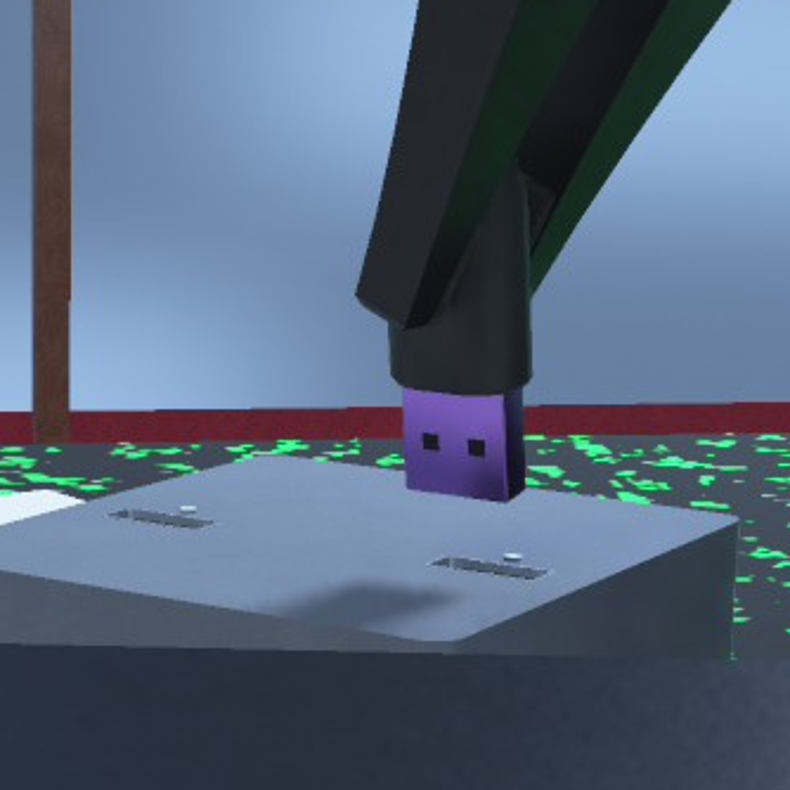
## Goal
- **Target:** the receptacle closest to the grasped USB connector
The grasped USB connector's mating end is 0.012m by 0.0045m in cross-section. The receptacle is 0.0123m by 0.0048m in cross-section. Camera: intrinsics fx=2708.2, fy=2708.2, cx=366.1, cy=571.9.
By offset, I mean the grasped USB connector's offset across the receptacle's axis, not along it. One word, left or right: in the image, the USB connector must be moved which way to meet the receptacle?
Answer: right
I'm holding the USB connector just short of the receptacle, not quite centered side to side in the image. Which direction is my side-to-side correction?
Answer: Rightward.
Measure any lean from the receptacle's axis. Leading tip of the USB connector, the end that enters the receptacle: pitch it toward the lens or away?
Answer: Toward the lens
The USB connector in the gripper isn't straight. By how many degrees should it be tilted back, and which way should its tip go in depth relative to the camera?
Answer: 8°, tip toward the camera
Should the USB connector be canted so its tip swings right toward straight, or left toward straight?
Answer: Left
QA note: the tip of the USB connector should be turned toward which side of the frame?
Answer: Left
